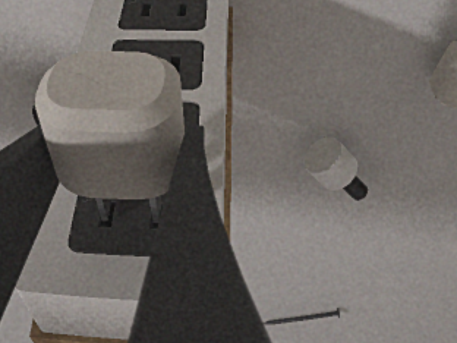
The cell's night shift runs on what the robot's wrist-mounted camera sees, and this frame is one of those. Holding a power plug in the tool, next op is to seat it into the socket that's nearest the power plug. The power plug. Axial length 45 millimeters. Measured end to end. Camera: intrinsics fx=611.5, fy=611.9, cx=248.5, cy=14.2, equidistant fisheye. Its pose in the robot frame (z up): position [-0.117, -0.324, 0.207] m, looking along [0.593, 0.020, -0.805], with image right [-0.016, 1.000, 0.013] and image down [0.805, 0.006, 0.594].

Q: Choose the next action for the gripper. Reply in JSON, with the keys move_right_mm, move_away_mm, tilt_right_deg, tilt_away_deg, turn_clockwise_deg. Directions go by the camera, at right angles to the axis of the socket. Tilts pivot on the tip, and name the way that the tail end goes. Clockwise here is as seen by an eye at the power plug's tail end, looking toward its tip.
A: {"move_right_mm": 0.0, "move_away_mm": 0.1, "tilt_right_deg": 0, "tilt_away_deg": 0, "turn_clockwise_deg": 0}

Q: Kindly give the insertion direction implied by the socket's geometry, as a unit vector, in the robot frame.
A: [1.00, 0.00, 0.00]

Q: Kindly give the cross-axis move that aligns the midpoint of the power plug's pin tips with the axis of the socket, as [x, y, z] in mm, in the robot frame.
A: [0.0, 0.0, -0.1]

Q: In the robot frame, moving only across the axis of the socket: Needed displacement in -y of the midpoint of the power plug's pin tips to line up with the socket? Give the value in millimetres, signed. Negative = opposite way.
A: 0.0

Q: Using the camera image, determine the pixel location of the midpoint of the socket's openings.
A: (132, 214)

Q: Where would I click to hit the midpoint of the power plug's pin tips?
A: (132, 212)

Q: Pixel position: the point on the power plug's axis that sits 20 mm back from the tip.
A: (121, 160)

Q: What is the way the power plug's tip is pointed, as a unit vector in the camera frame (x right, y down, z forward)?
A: [-0.02, 0.80, 0.59]

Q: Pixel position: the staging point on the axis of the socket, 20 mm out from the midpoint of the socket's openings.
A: (121, 163)

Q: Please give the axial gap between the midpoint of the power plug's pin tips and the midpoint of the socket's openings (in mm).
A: 1.2

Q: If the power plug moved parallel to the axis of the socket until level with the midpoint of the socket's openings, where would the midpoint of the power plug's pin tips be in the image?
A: (132, 214)

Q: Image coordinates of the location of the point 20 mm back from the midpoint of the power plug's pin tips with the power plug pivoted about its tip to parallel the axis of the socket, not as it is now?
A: (121, 160)
